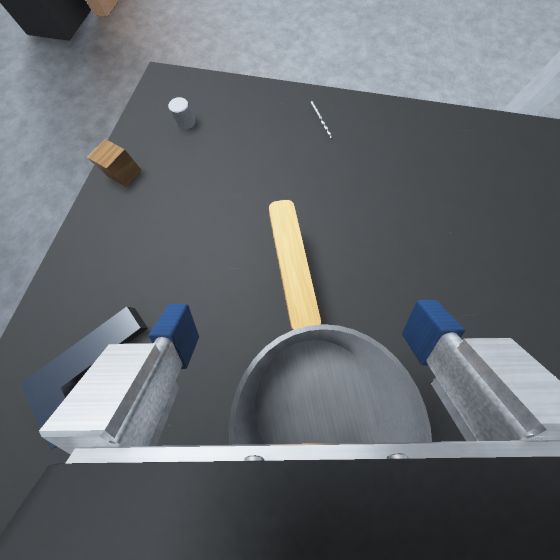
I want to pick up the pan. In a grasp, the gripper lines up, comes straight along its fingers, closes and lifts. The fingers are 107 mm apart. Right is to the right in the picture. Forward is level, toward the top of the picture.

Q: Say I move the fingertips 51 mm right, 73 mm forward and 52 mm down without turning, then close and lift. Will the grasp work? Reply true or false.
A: false

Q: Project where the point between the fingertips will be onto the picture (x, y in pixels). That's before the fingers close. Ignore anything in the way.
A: (354, 235)
